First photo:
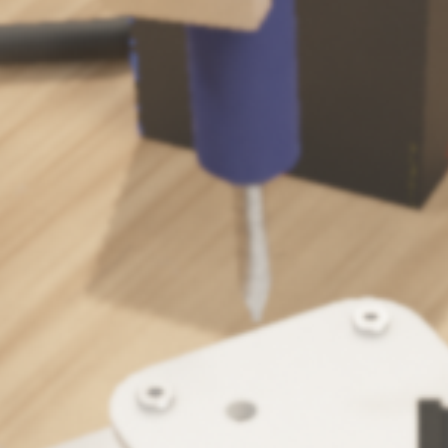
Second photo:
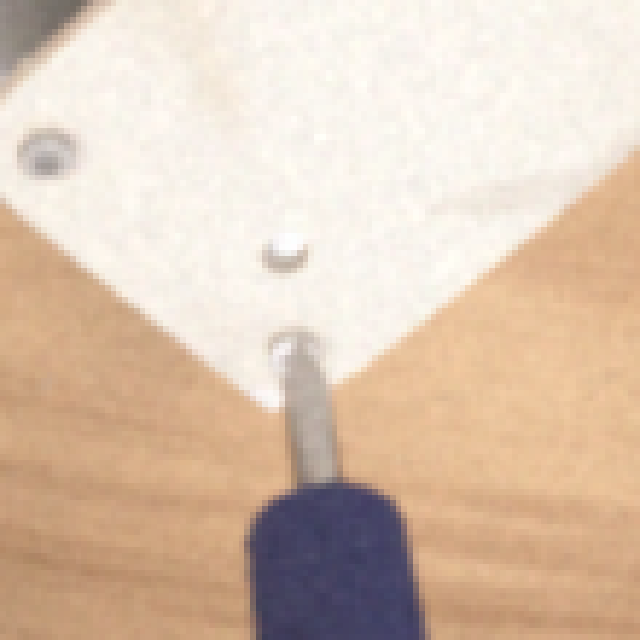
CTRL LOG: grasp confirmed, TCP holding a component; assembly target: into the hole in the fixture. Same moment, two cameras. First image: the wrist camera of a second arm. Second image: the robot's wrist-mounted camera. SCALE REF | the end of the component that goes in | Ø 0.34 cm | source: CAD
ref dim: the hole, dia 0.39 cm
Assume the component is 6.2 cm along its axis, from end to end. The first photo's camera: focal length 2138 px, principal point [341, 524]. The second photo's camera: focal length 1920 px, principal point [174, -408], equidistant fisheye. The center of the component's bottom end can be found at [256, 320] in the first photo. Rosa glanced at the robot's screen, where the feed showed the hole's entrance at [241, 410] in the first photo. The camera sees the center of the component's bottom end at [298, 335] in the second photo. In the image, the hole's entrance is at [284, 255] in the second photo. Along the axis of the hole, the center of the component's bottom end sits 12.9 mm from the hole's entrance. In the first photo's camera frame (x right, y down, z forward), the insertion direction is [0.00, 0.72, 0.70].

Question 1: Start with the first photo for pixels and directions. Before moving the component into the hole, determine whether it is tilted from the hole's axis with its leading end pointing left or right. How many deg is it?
1 degree right
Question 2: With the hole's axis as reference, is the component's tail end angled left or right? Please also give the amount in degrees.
1 degree left
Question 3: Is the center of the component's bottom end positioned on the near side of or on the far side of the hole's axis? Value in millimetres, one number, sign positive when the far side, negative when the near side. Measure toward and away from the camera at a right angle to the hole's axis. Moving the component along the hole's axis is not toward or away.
-0.5
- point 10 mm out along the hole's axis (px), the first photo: [238, 339]
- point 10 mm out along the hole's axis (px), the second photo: [295, 333]
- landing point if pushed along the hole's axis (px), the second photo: [283, 234]
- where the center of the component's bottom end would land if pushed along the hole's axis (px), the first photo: [259, 413]
